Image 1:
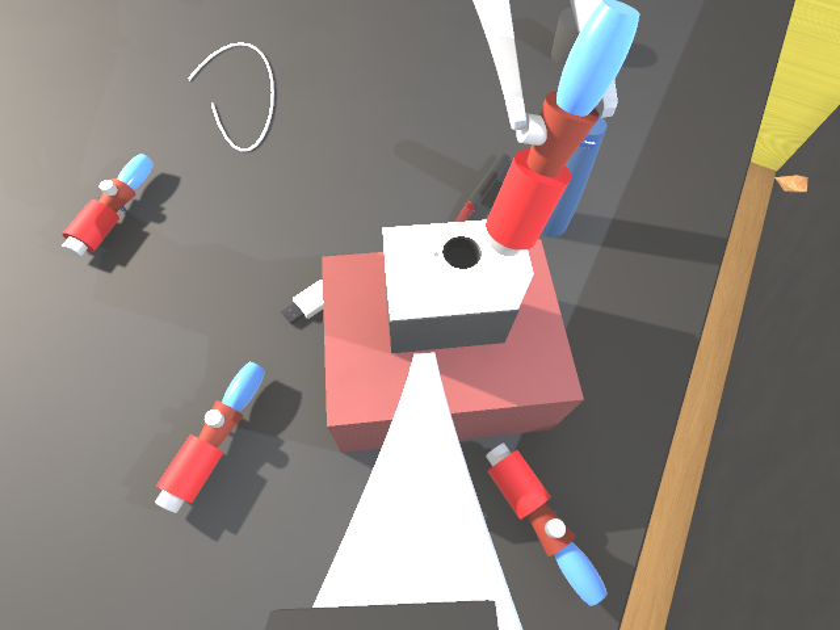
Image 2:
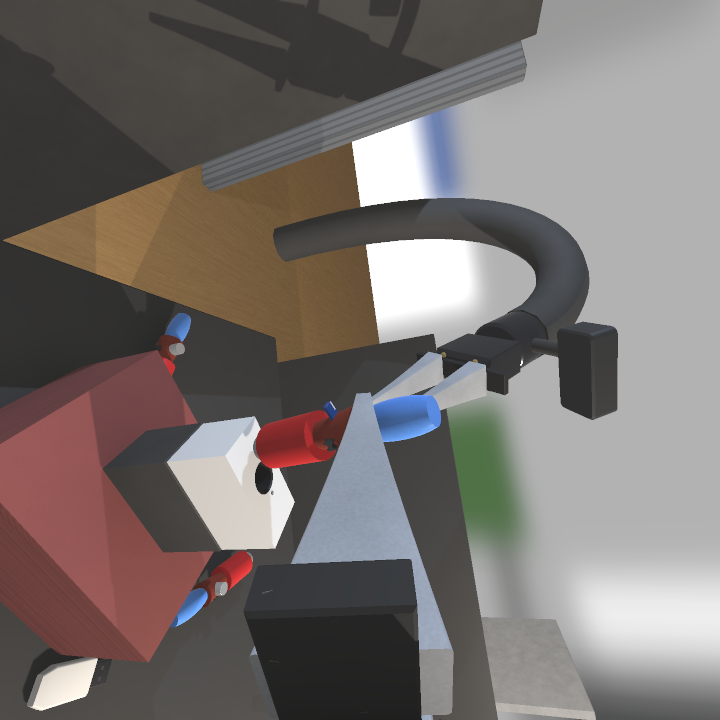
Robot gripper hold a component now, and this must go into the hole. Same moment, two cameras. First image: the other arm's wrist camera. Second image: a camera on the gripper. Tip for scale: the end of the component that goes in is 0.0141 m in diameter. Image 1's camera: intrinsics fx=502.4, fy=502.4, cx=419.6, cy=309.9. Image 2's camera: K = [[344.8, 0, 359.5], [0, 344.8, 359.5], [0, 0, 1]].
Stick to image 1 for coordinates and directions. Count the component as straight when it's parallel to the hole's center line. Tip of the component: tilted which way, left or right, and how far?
8° to the left
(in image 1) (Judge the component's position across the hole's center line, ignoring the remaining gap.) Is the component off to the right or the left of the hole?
It's off to the right.
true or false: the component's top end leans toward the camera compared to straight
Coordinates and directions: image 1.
false
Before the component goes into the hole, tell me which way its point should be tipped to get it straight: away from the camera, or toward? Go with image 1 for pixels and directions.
Away
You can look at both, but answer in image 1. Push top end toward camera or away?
toward
